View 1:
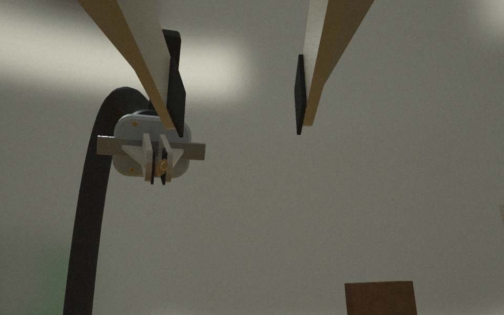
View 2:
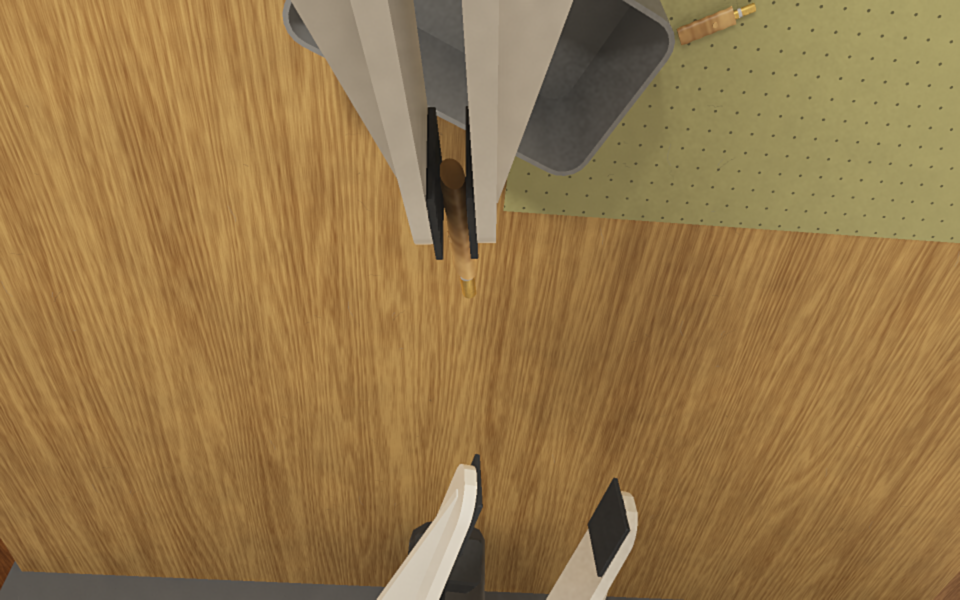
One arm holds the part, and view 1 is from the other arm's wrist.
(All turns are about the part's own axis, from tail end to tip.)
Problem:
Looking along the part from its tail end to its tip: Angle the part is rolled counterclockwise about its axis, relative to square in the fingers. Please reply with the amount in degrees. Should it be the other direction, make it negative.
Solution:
+13.1
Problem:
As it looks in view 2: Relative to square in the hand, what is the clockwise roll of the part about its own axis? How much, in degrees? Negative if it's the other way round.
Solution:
-13.1
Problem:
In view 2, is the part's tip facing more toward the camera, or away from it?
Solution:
Away
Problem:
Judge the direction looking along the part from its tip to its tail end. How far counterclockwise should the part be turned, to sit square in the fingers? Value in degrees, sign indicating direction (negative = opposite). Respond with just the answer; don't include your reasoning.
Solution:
+13.1
